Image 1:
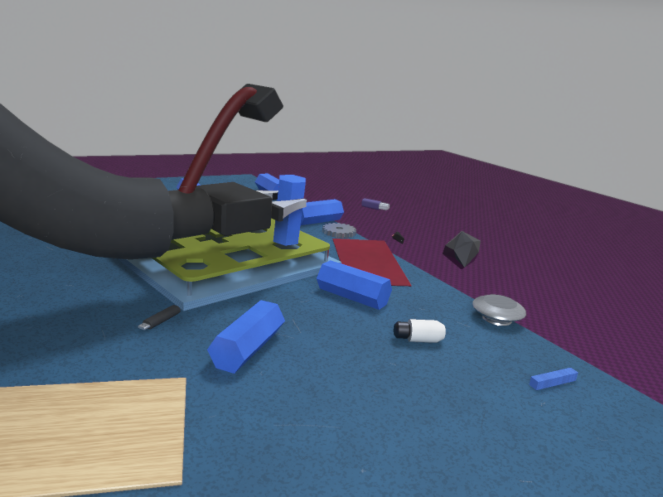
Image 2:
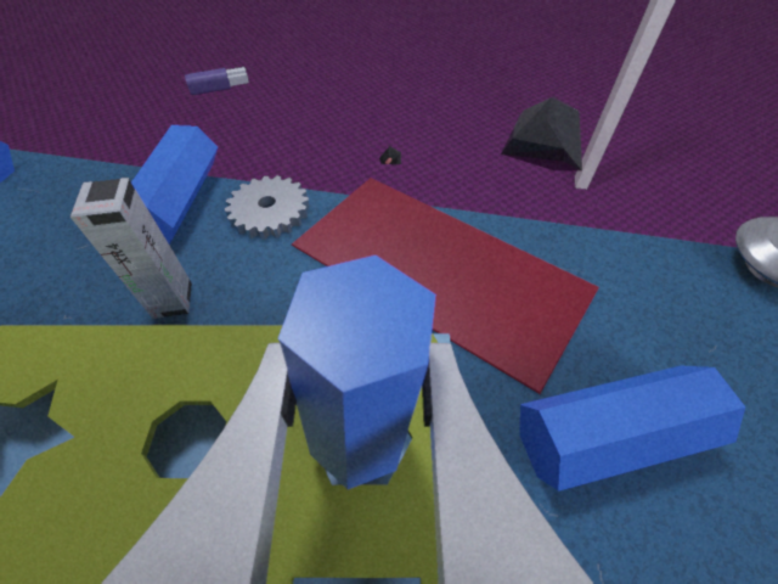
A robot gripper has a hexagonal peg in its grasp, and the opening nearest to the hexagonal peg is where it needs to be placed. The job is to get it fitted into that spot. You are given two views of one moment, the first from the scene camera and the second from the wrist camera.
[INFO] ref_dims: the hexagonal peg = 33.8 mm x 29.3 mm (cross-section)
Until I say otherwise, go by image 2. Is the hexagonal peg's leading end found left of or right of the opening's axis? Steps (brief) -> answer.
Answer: Leading end at (357, 437), opening at (361, 437)
Gap along the axis ≈ 5.6 mm
Pushed straight in, it lands at (358, 442)
Its miss has a component of 3.6 px left
Scale that way ≈ 2.82 px/mm
Offset = 3.6 / 2.82 = 1.3 mm
Final answer: left

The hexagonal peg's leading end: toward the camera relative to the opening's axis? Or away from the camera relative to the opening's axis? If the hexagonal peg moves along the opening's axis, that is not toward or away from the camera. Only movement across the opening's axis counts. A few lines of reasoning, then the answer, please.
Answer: Image 2: leading end at (357, 437), opening at (361, 437)
Image 1: leading end at (285, 240), opening at (287, 244)
Let g be the gap along the axis, d the offset away from image 2's camera, and s the offset to the right in image 2
s ≈ -1.3 mm
In image 2 it looks 0.1 mm out along the axis: 0.32 g + 0.95 d + 0.01 s = 0.1
In image 1 it looks 5.1 mm out along the axis: 0.94 g + 0.26 d - 0.21 s = 5.1
Solving: g = 5.6 mm, d = -1.8 mm
Final answer: toward

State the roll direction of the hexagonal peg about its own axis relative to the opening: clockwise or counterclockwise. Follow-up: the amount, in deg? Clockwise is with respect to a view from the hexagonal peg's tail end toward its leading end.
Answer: 21° counterclockwise

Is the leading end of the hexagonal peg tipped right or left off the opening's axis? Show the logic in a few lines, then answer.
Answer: Leading end at (357, 437)
50 mm back along its center line: (359, 372)
If it were straight, that would be at (346, 372)
The difference has a component of 13.3 px right
At about 3.99 px/mm, that's 13.3 / 3.99 = 3.3 mm
Its tail end leans asin(3.3 / 50) = 4° that way, so its leading end points left
Final answer: left
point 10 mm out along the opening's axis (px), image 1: (287, 236)
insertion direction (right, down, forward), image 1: [-0.09, 0.94, 0.34]
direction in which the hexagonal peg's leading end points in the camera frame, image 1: [-0.13, 0.92, 0.38]
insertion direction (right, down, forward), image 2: [0.00, 0.60, 0.80]
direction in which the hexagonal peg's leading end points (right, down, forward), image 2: [-0.07, 0.60, 0.79]
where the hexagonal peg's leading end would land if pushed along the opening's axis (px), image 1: (285, 244)
